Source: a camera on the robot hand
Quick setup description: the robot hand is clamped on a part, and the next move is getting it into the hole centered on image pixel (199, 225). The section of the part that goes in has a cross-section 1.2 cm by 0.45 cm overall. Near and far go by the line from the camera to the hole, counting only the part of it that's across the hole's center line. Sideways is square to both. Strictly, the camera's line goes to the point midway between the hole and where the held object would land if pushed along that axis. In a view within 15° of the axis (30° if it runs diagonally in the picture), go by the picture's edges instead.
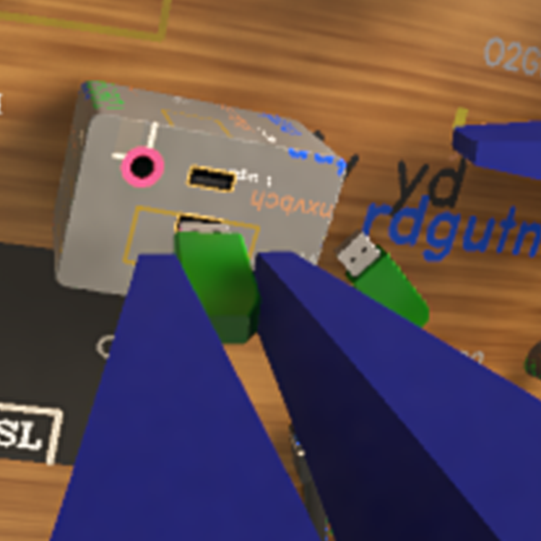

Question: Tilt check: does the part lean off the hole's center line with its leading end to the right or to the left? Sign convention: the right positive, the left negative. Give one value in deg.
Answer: 6.3
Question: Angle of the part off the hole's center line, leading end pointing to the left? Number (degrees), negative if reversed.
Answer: -6.3
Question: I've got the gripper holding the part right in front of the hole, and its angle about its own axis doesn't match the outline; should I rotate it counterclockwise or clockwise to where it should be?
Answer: Rotate it 11.1° clockwise.
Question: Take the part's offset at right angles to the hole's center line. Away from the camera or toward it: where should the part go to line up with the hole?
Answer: Away from it
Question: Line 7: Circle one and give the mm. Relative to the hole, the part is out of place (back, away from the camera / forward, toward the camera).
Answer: Forward, toward the camera, 7.1 mm
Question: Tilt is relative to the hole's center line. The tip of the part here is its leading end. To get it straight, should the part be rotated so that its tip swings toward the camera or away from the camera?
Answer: Toward the camera
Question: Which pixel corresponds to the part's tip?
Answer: (203, 231)
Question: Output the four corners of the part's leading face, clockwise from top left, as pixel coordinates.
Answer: (179, 222), (227, 223), (226, 239), (178, 238)
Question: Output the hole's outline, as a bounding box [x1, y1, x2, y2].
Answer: [175, 214, 222, 237]
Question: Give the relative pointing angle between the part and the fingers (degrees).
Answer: 6.4 deg
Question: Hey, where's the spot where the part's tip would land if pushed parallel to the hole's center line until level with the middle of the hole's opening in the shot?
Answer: (189, 204)
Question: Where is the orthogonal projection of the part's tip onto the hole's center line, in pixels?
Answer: (213, 253)
